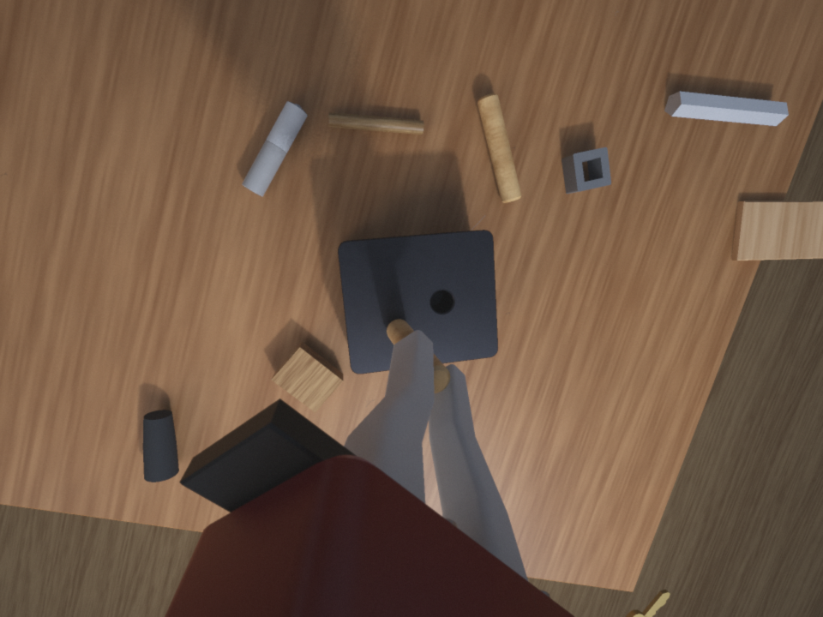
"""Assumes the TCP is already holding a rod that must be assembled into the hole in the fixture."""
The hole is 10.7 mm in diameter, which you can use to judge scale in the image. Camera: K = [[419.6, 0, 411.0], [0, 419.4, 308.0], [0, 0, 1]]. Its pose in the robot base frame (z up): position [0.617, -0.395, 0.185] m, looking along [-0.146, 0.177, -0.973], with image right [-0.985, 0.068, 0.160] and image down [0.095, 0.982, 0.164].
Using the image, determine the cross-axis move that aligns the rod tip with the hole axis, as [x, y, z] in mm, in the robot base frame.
[-22.1, -10.1, 0.0]
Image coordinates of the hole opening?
(442, 301)
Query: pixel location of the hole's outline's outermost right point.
(453, 301)
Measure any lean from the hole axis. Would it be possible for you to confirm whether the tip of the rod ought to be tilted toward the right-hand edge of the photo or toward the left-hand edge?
It ought to be tilted toward the right-hand edge.
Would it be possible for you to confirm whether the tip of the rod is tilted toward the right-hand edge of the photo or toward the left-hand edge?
It is tilted toward the left-hand edge.
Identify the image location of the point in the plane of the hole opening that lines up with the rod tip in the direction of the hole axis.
(396, 328)
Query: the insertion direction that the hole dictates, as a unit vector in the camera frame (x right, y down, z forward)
[-0.16, -0.16, 0.97]
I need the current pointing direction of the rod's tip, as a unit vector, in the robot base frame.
[0.12, -0.14, -0.98]
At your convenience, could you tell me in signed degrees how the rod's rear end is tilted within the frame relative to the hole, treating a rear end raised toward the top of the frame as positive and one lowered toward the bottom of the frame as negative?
-7°
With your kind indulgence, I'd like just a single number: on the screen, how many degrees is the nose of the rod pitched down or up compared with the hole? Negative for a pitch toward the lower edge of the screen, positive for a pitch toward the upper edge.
+7°
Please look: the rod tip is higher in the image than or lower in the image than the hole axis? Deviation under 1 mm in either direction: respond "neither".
Lower
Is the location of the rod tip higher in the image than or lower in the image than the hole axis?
Lower
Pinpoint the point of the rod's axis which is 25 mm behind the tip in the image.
(413, 350)
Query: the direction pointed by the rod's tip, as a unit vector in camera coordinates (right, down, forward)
[-0.29, -0.29, 0.91]
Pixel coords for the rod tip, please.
(397, 329)
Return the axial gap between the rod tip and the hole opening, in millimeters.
3
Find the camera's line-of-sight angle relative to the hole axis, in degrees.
16
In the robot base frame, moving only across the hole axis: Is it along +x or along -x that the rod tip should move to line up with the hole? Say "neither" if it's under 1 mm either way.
-x
